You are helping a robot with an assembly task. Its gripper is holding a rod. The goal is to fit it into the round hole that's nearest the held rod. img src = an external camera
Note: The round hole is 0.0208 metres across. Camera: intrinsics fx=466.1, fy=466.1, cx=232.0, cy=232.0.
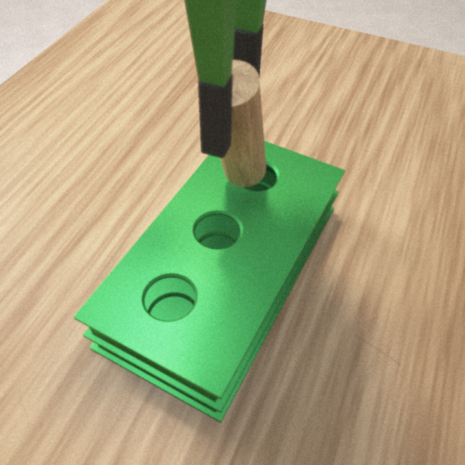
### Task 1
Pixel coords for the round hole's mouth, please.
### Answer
(256, 174)
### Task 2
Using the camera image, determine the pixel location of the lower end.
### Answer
(244, 168)
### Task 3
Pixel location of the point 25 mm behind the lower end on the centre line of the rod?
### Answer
(240, 138)
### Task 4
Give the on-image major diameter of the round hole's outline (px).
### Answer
41
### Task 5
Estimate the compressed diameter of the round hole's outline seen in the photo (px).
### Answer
29
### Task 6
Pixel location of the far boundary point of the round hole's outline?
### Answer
(257, 160)
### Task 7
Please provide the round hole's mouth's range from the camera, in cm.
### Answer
23.6 cm
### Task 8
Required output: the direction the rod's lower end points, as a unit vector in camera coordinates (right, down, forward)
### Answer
[0.11, 0.37, 0.92]
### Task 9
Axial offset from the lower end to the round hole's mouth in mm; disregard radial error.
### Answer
10.4 mm
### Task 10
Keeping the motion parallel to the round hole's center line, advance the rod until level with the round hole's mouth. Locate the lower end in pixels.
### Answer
(244, 183)
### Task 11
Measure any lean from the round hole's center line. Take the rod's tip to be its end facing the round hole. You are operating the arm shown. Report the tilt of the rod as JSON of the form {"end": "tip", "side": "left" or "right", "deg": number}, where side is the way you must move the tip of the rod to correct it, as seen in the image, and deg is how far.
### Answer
{"end": "tip", "side": "left", "deg": 6}
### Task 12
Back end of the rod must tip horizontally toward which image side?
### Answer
Right
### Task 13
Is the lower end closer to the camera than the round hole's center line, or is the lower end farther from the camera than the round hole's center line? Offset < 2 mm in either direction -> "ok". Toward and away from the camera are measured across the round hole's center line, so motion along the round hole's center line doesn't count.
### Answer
closer
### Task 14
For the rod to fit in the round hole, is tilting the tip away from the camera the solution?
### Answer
No
